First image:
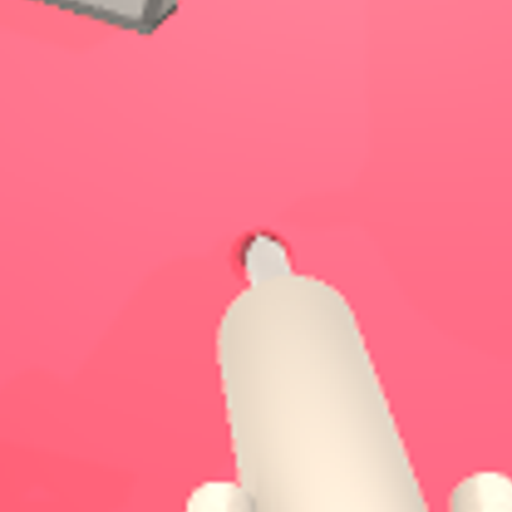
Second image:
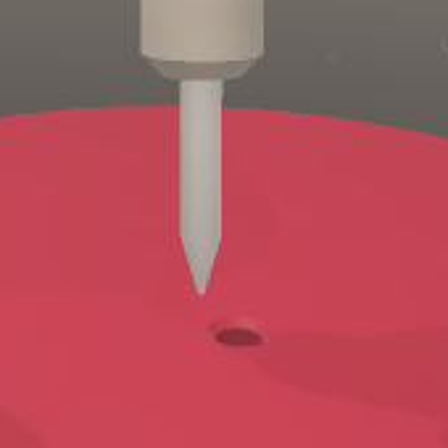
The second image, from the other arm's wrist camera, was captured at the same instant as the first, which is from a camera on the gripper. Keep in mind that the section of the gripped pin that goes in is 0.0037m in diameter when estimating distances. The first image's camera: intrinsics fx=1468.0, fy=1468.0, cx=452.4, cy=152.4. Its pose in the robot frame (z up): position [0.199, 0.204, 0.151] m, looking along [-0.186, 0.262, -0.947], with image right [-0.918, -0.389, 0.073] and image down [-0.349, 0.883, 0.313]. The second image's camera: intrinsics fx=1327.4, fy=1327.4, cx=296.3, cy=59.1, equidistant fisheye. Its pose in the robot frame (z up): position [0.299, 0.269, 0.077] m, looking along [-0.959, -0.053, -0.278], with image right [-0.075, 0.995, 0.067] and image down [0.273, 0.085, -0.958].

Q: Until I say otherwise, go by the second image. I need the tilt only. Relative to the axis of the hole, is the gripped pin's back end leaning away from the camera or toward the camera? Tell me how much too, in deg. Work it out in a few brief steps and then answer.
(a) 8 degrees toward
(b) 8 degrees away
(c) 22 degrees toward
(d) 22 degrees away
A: Tip at (200, 293)
20 mm back along its center line: (201, 84)
If it were straight, that would be at (210, 91)
The difference has a component of 9.5 px away from the camera
At about 3.37 px/mm, that's 9.5 / 3.37 = 2.8 mm
Its back end leans asin(2.8 / 20) = 8° that way, so its tip points toward the camera
Answer: b
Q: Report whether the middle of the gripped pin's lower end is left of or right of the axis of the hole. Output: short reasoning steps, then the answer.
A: Tip at (200, 293), hole at (239, 331)
Gap along the axis ≈ 4.3 mm
Pushed straight in, it lands at (199, 333)
Its miss has a component of 40.1 px left
Scale that way ≈ 10.44 px/mm
Offset = 40.1 / 10.44 = 3.8 mm
Answer: Left
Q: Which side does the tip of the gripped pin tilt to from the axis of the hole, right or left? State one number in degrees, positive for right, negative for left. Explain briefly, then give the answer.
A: Tip at (200, 293)
20 mm back along its center line: (201, 84)
If it were straight, that would be at (210, 91)
The difference has a component of 9.8 px left
At about 11.1 px/mm, that's 9.8 / 11.1 = 0.9 mm
Its back end leans asin(0.9 / 20) = 3° that way, so its tip points right
Answer: +3
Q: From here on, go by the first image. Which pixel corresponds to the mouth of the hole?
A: (261, 258)
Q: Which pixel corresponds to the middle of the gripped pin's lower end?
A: (259, 237)
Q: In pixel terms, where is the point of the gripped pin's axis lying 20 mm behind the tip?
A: (283, 324)
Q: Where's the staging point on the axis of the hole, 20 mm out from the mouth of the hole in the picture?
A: (250, 347)
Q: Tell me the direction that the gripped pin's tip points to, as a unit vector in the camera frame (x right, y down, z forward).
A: [-0.22, -0.31, 0.93]
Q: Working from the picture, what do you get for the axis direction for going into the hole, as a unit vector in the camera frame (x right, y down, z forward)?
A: [-0.07, -0.31, 0.95]
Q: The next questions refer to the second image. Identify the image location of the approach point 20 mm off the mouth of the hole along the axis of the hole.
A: (250, 136)
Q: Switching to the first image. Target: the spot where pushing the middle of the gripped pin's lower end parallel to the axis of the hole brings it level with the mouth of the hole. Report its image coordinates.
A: (262, 221)
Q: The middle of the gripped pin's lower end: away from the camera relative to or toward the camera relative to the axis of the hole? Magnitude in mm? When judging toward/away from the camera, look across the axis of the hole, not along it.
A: Toward, 3.9 mm
